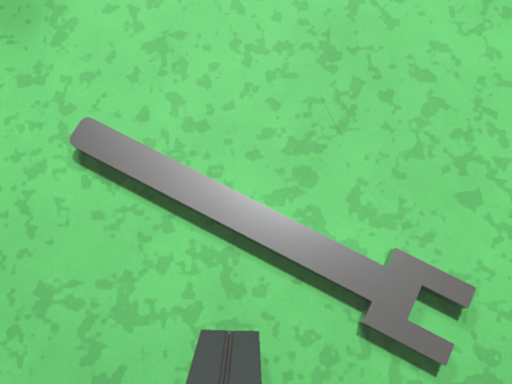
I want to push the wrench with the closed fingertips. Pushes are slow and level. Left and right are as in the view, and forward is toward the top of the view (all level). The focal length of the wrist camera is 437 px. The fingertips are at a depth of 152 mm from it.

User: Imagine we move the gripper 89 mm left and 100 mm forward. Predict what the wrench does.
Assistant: It slides along with almost no turn.
